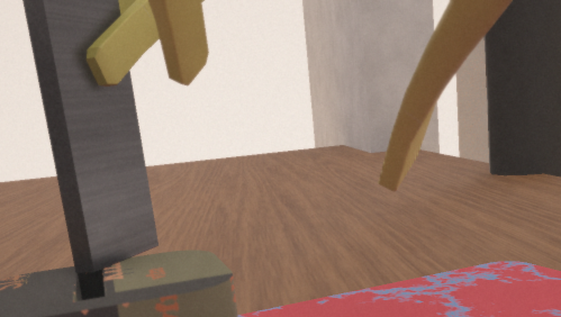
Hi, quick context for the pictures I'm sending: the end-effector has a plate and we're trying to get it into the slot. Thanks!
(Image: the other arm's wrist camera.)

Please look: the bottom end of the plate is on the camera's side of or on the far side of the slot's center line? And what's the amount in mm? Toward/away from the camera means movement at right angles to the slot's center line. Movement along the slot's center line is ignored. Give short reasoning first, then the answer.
Tip at (120, 258), slot at (89, 283)
Gap along the axis ≈ 0.2 mm
Pushed straight in, it lands at (120, 259)
Its miss has a component of 18.4 px away from the camera
Scale that way ≈ 0.83 px/mm
Offset = 18.4 / 0.83 = 22.2 mm
Final answer: Far side, 22.2 mm
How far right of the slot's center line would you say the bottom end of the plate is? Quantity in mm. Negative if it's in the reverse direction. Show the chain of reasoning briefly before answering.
Tip at (120, 258), slot at (89, 283)
Gap along the axis ≈ 0.2 mm
Pushed straight in, it lands at (120, 259)
Its miss has a component of 33.8 px right
Scale that way ≈ 4.24 px/mm
Offset = 33.8 / 4.24 = 8.0 mm
Final answer: 8.0
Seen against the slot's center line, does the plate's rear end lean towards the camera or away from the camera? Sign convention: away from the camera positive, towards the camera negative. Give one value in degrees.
1
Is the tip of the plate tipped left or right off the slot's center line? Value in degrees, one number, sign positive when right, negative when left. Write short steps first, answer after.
Tip at (120, 258)
50 mm back along its center line: (84, 59)
If it were straight, that would be at (87, 58)
The difference has a component of 3.3 px left
At about 4.23 px/mm, that's 3.3 / 4.23 = 0.8 mm
Its rear end leans asin(0.8 / 50) = 1° that way, so its tip points right
Final answer: 1
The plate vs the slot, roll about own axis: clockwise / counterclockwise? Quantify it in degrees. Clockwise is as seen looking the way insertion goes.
Clockwise, 37 deg
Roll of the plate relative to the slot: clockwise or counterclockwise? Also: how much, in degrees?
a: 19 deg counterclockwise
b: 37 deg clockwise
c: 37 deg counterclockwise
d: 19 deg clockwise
b
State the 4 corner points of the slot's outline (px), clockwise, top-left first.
(77, 271), (102, 268), (105, 296), (74, 301)
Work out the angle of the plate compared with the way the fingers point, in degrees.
61 deg
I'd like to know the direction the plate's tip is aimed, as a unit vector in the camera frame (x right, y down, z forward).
[0.12, 0.97, 0.22]
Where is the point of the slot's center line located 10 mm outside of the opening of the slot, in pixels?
(82, 239)
